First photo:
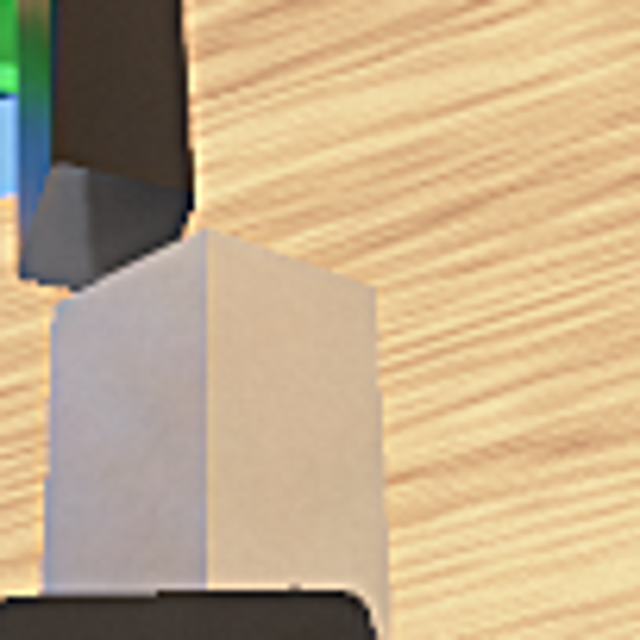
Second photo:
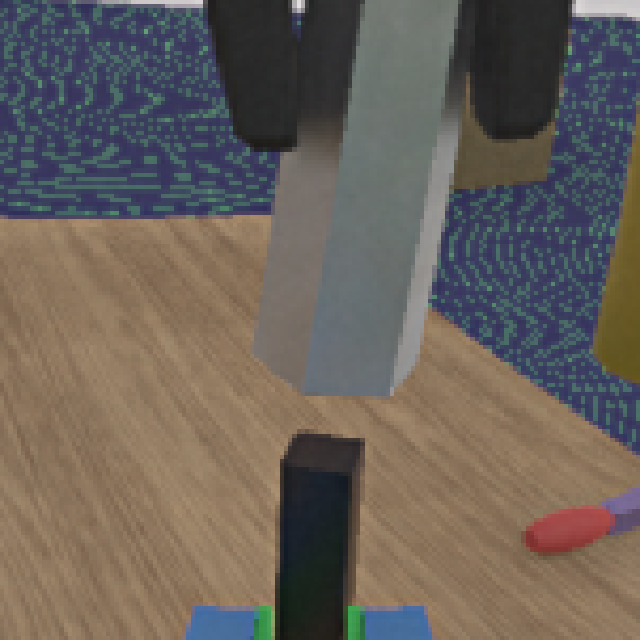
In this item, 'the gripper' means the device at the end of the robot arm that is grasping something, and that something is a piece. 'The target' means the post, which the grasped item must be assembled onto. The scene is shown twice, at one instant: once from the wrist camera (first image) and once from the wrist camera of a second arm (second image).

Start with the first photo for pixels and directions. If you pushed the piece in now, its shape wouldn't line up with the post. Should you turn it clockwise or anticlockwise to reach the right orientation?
Turn it anticlockwise.

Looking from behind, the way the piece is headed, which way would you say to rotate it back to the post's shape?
Counterclockwise.

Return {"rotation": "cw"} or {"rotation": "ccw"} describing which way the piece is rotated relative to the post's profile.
{"rotation": "cw"}

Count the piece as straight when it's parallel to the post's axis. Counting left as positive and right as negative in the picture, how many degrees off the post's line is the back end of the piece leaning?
2°

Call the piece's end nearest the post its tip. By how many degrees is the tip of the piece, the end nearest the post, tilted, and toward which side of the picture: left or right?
2° to the right

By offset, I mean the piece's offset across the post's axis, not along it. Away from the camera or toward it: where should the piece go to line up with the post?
Toward it

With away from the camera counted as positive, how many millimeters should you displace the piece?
-1.1 mm

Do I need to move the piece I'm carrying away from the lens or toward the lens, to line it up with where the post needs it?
I need to move it toward the lens.

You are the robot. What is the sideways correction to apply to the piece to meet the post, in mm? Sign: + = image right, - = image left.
-4.5 mm

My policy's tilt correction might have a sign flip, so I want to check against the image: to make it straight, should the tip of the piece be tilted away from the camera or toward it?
The tip should be tilted away from the camera.

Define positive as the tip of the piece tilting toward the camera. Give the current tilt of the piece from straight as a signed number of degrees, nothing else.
6

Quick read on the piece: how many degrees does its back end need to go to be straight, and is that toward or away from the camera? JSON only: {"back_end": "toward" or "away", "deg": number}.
{"back_end": "toward", "deg": 6}
